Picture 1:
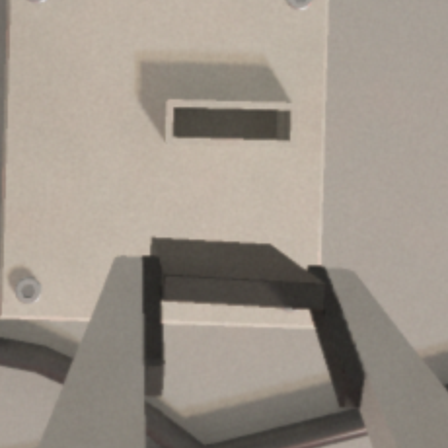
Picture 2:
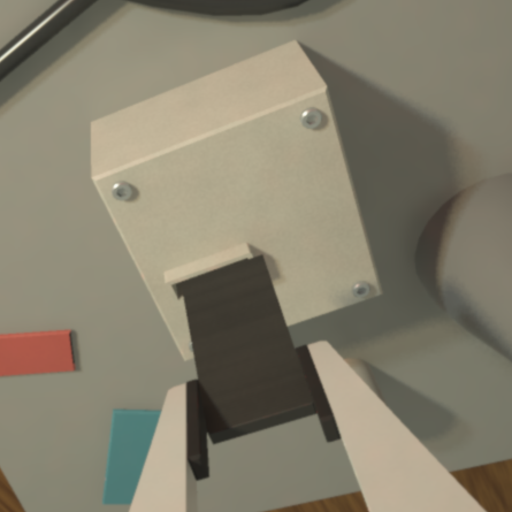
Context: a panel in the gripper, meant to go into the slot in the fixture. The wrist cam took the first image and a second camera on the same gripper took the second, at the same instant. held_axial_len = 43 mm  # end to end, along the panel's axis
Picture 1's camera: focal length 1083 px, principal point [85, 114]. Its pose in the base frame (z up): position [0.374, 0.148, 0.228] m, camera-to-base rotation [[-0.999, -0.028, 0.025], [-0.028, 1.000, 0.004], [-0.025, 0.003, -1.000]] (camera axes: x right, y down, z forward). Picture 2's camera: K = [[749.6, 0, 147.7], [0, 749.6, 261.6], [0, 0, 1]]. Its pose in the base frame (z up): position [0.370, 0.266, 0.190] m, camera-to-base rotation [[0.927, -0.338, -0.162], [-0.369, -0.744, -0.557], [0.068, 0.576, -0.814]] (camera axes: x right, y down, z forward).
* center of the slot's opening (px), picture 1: [231, 123]
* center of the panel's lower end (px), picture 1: [210, 250]
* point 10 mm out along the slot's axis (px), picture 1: [238, 124]
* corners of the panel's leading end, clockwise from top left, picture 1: [150, 236], [270, 243], [269, 264], [149, 257]
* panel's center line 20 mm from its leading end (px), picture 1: [223, 267]
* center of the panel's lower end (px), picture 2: [223, 272]
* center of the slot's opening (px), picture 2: [212, 279]
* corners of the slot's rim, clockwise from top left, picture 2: [171, 284], [247, 257], [254, 273], [178, 300]
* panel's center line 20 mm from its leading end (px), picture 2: [239, 335]
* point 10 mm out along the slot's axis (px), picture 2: [218, 303]
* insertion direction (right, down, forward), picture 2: [-0.07, -0.58, 0.81]
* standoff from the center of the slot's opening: 24.6 mm
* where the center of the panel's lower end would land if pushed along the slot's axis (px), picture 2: [207, 212]
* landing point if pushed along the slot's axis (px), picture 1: [197, 232]
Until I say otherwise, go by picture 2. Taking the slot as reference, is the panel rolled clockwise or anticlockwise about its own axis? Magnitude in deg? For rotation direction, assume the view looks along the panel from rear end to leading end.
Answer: 2 degrees clockwise
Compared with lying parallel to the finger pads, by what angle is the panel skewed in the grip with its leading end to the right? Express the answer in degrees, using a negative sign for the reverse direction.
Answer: 0
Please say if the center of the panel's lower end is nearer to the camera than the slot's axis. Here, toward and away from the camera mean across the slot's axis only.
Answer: yes
